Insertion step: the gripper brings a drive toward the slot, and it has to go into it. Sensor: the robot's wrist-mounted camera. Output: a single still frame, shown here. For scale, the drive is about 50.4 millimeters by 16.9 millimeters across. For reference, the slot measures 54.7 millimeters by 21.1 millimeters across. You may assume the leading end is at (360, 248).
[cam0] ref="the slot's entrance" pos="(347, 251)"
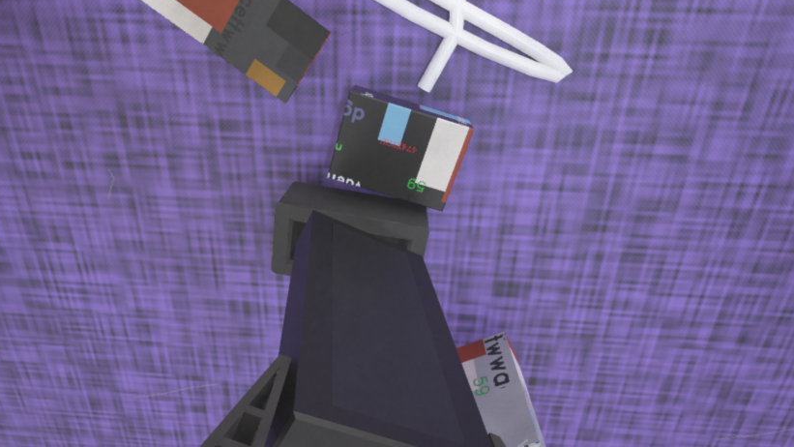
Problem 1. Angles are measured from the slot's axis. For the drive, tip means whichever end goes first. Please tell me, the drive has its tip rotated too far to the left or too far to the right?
Too far to the left.
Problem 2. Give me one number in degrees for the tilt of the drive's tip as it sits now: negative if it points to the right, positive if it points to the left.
+9°
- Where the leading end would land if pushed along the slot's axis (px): (364, 227)
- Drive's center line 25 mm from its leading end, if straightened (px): (353, 281)
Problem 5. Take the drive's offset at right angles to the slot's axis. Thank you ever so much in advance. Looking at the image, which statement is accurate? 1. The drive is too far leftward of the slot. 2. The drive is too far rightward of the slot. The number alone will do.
2
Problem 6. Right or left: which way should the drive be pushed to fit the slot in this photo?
It should be pushed to the left.
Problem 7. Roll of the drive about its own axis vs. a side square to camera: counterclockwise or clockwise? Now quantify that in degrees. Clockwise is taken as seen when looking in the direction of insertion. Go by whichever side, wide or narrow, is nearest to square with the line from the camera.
33° clockwise
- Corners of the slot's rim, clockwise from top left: (292, 221), (408, 241), (400, 280), (288, 261)
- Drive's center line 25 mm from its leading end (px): (364, 282)
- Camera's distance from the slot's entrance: 21.1 cm
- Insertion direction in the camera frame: [0.06, -0.38, 0.92]
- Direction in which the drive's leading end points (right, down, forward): [-0.09, -0.40, 0.91]
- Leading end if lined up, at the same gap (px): (341, 274)
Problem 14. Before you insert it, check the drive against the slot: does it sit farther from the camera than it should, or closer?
Closer
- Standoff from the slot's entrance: 20.5 mm
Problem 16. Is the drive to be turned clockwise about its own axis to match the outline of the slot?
No
